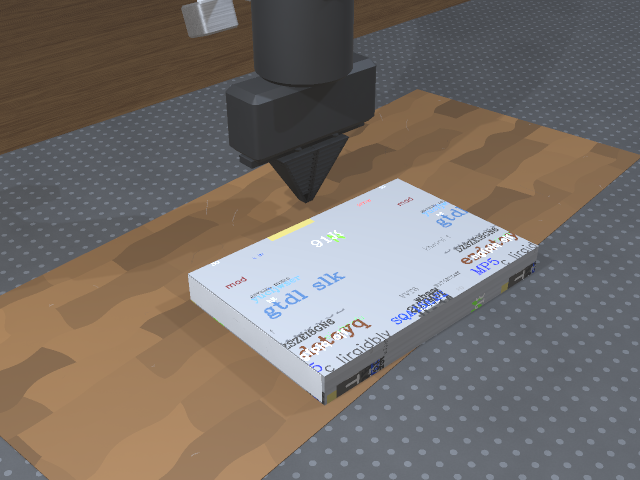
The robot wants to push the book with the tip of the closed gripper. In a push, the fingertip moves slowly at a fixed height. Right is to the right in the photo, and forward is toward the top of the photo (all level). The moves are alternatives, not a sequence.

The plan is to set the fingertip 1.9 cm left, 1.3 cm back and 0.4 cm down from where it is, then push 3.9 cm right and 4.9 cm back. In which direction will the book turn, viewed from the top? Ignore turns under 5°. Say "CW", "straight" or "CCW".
straight

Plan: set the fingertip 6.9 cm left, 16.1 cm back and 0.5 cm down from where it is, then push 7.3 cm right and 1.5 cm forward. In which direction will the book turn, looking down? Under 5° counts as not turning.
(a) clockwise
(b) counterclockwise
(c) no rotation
b

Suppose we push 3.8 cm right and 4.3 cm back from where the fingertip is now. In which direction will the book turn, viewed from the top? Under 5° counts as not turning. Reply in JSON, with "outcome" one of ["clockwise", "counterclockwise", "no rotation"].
{"outcome": "clockwise"}

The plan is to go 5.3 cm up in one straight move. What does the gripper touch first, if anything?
Nothing

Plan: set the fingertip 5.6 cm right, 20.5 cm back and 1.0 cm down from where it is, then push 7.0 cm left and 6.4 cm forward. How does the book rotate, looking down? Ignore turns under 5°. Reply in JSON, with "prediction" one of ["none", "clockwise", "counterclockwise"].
{"prediction": "clockwise"}

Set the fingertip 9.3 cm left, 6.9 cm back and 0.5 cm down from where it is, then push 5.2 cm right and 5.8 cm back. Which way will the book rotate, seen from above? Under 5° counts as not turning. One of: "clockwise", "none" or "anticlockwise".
anticlockwise
